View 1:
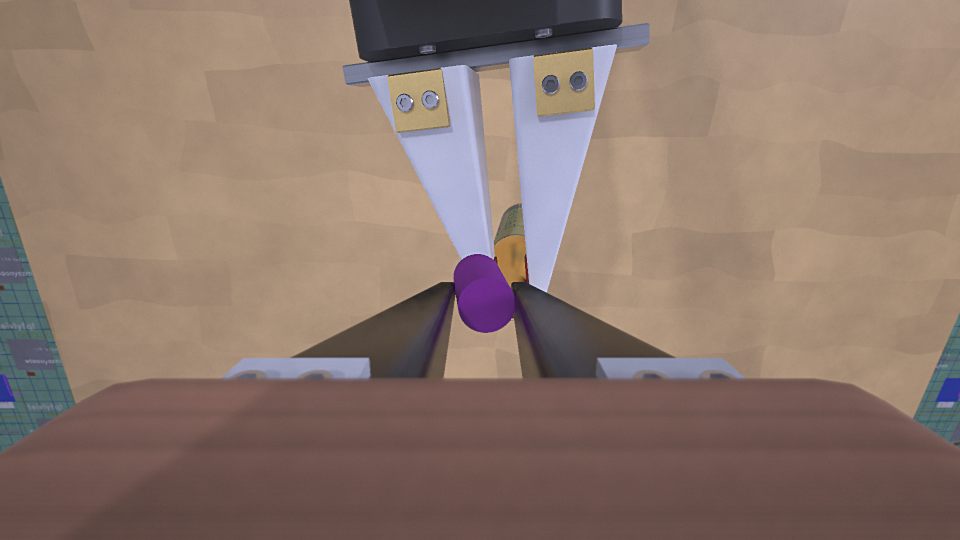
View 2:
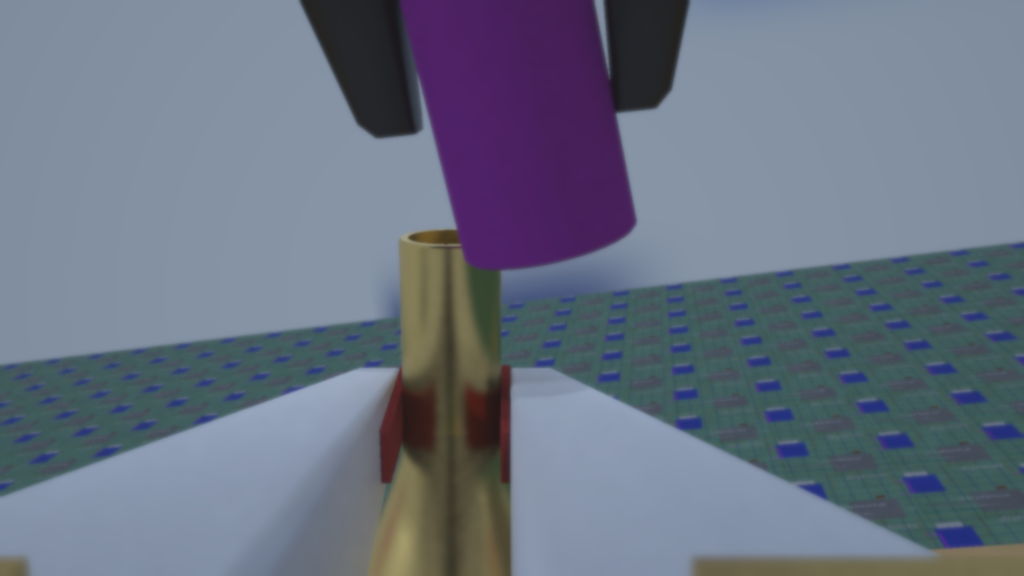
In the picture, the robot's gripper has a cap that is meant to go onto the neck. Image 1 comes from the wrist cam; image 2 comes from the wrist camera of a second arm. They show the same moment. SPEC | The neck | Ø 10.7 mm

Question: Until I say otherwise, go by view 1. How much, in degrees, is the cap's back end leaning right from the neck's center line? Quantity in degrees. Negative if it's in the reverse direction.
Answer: 11

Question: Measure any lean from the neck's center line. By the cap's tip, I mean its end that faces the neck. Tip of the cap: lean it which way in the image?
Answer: Right

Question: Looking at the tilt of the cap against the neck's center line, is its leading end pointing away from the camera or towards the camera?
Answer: Away

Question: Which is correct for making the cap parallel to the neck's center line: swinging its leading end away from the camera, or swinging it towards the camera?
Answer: Towards

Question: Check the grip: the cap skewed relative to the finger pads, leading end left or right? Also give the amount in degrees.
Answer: Left, 6°

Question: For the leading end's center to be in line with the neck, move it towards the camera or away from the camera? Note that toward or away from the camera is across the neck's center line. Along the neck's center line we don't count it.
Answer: Away

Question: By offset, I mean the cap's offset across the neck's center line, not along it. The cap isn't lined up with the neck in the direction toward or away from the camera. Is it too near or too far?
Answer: Too near
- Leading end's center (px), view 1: (477, 276)
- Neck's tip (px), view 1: (510, 307)
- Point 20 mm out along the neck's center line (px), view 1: (506, 333)
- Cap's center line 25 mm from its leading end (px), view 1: (485, 300)
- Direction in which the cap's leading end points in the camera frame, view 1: [-0.11, -0.26, 0.96]
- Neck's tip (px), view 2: (449, 236)
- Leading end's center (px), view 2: (550, 241)
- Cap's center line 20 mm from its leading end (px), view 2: (500, 17)
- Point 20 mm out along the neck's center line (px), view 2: (447, 38)
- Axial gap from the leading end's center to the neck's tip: 1.9 mm
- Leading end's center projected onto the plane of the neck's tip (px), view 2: (550, 261)
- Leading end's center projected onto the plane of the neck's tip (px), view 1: (477, 275)

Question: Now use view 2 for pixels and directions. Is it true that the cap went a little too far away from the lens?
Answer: No
